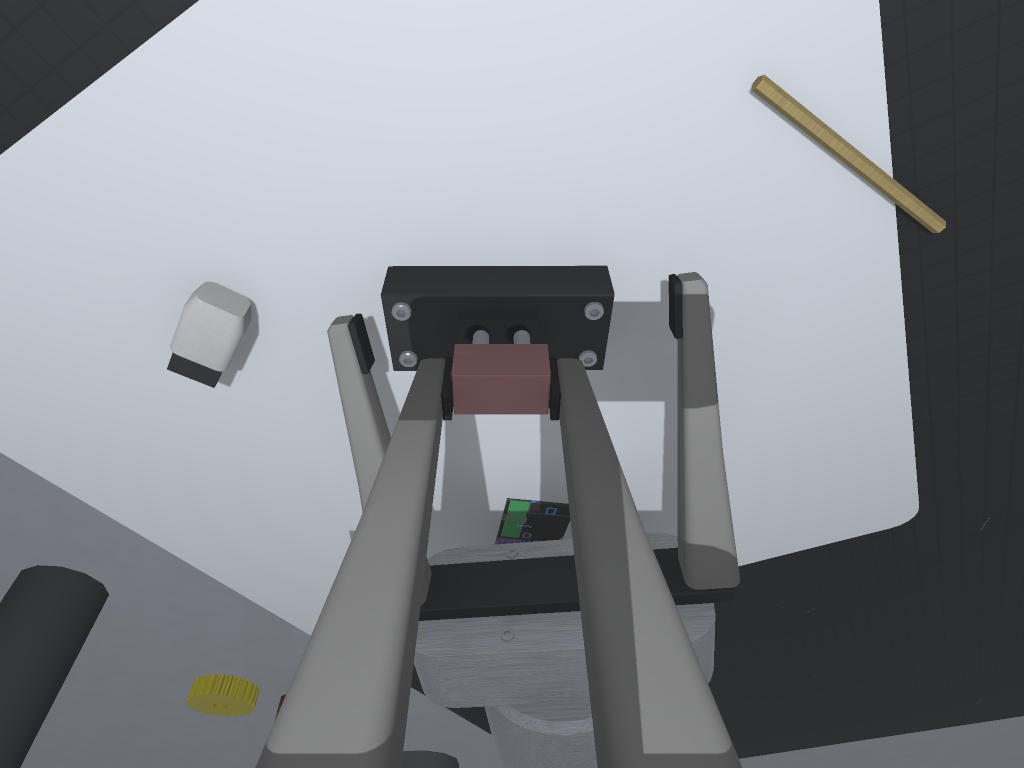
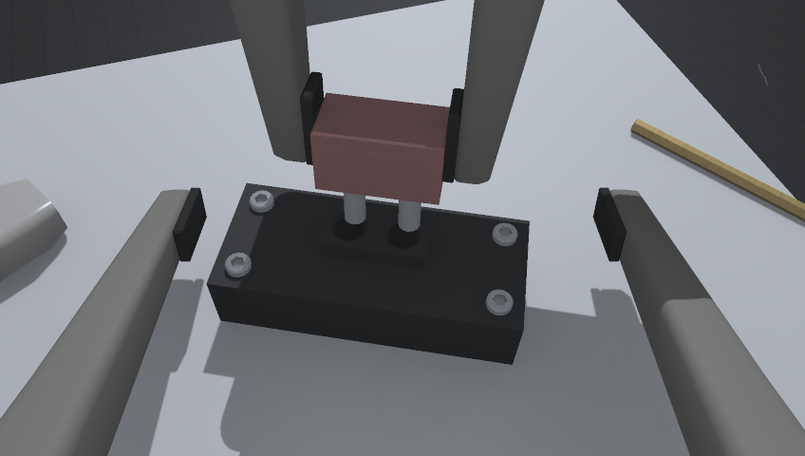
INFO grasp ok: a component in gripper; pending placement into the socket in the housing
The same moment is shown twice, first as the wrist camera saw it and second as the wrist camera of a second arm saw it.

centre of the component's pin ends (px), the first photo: x=501, y=336
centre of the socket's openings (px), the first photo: x=497, y=335
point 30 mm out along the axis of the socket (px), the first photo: x=497, y=405
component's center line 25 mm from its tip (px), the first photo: x=501, y=388
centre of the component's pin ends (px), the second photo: x=382, y=220
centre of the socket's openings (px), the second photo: x=376, y=229
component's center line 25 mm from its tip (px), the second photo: x=382, y=131
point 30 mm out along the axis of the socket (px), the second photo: x=374, y=131
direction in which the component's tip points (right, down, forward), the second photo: [-0.03, 0.67, 0.74]
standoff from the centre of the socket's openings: 2.1 mm
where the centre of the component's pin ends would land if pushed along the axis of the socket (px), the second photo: x=382, y=226
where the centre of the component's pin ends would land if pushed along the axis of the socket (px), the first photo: x=501, y=332

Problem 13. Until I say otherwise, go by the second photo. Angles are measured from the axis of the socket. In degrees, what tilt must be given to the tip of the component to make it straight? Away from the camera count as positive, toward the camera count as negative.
+5°

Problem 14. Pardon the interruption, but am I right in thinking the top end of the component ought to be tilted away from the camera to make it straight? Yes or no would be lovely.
No

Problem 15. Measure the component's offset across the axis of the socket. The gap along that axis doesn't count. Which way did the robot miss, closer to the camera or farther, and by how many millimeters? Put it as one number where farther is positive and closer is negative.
+1.0 mm

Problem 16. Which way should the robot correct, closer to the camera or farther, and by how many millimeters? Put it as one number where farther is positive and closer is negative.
-1.0 mm
